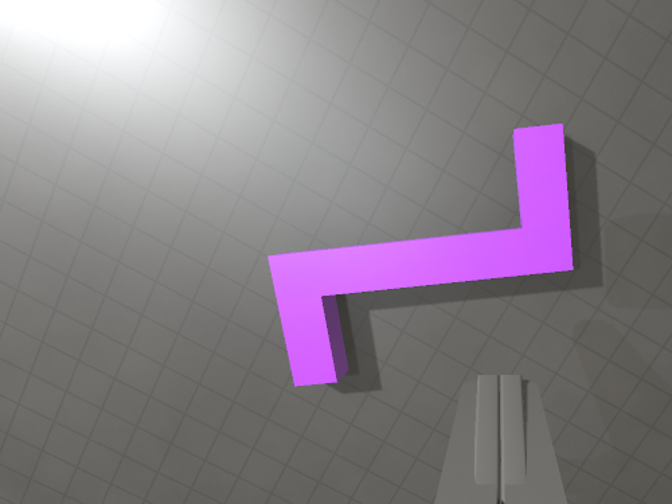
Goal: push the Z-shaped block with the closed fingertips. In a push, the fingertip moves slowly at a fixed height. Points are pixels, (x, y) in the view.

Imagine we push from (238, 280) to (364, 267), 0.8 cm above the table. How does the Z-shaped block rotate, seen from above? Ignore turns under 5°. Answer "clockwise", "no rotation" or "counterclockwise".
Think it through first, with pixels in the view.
In the view, it goes mostly right.
The center of mass is at (423, 261).
The push's line passes through the center of mass.
Pushing right, through the center of mass, slides it with almost no turn.
Answer: no rotation
